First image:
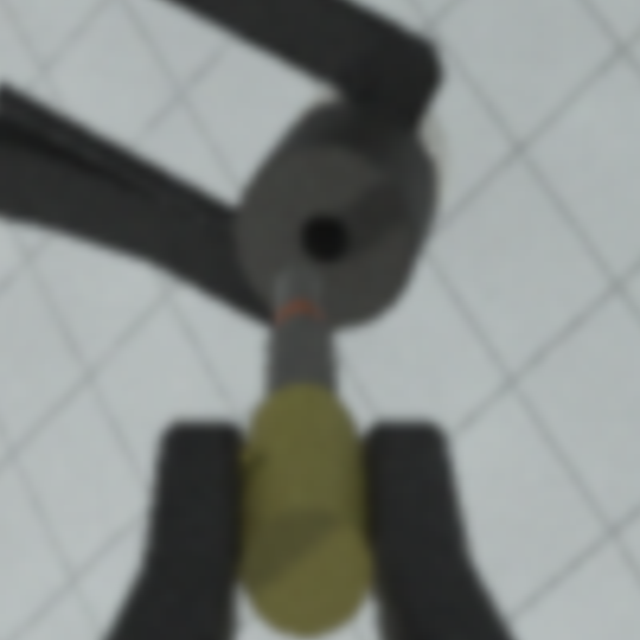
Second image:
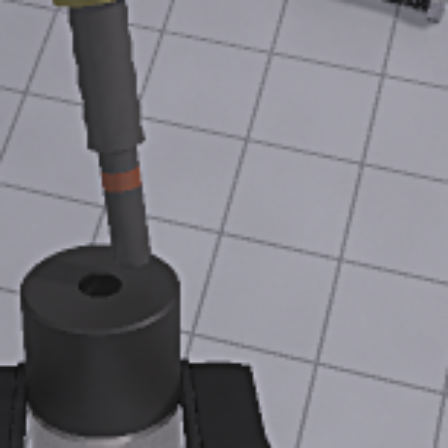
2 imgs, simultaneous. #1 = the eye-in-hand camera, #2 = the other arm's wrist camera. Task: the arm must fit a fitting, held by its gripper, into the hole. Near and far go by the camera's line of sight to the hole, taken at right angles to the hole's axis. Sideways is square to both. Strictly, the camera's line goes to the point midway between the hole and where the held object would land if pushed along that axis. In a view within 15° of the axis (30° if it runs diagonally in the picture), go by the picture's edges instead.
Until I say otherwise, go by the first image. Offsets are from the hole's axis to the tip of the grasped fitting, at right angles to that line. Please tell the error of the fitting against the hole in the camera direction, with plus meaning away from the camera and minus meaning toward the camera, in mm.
+3.8 mm

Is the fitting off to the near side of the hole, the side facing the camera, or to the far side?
far

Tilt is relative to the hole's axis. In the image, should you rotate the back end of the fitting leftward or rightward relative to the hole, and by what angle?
Leftward, 12°

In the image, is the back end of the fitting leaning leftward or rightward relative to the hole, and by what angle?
Rightward, 12°
